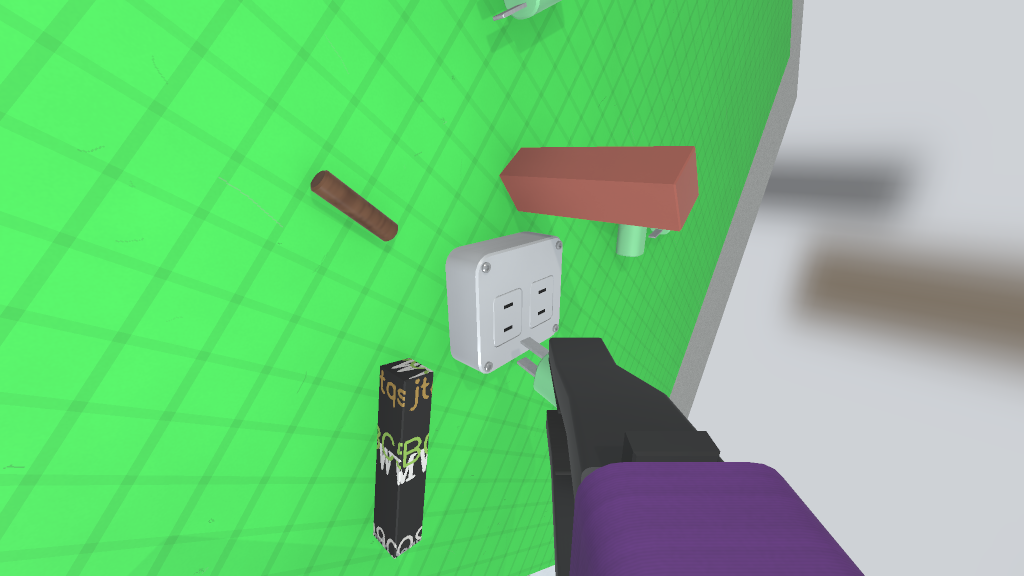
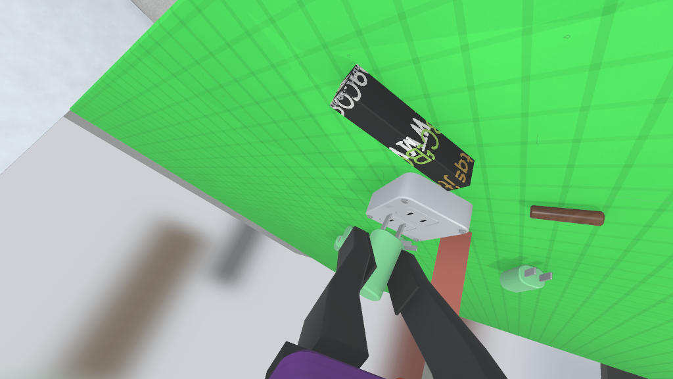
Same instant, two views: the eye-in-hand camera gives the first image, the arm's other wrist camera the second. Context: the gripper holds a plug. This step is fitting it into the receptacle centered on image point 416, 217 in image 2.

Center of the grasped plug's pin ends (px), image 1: [522, 349]
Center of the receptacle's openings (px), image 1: [508, 317]
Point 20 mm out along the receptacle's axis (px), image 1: [539, 328]
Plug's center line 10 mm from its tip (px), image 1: [536, 360]
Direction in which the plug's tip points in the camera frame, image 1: [-0.67, -0.42, 0.61]
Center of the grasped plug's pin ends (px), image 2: [396, 219]
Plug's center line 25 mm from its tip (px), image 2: [383, 246]
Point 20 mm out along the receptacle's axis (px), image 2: [410, 241]
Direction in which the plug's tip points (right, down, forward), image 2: [0.48, -0.71, 0.51]
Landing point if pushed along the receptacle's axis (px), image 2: [399, 208]
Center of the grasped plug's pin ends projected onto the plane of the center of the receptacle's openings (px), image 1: [509, 344]
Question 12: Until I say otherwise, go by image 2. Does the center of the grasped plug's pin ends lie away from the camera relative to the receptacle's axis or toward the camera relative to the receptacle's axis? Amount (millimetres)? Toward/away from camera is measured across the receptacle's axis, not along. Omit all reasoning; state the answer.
6.9 mm toward
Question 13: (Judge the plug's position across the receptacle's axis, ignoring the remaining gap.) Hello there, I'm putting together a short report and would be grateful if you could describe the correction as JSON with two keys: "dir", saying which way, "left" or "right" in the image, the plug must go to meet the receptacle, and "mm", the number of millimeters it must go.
{"dir": "right", "mm": 14.0}
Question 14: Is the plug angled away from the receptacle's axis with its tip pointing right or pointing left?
Right
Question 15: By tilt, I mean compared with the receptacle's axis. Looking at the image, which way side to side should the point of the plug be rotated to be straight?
Left
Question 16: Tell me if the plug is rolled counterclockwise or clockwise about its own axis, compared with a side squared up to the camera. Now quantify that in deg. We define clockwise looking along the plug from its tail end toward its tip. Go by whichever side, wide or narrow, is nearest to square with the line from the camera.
22.4 deg clockwise
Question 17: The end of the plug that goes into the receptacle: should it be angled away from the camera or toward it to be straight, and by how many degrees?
Toward the camera, 10.2°
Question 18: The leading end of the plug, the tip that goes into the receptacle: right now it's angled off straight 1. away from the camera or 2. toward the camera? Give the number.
1
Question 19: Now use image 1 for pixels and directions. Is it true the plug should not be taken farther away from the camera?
Yes
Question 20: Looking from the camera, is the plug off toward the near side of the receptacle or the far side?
Far side
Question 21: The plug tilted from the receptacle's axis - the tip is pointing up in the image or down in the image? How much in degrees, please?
12.2 deg up
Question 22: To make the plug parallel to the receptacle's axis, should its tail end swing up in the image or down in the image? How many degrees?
12.2 deg up
